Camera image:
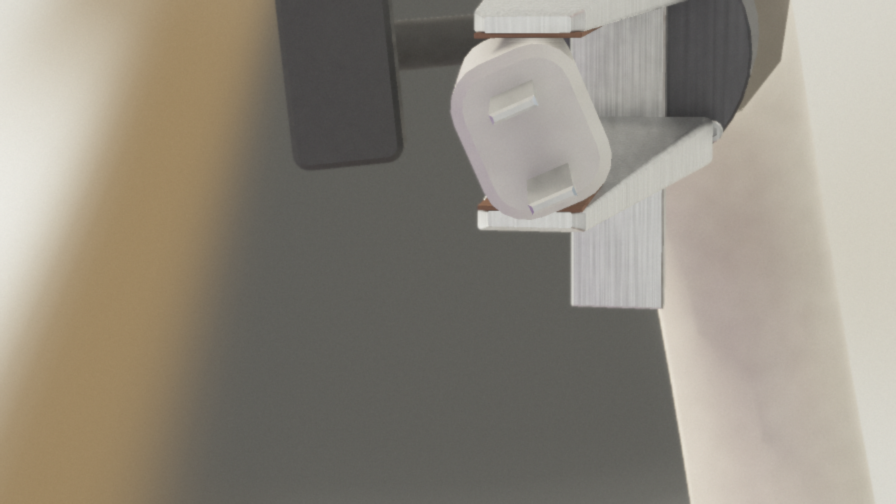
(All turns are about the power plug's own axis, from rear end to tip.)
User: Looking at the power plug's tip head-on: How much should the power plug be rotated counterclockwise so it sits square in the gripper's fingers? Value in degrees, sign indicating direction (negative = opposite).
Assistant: -23
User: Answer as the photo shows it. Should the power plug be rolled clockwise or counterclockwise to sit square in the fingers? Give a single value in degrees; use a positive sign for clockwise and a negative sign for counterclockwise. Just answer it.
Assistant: 23
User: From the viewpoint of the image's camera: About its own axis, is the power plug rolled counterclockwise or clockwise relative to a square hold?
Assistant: Counterclockwise
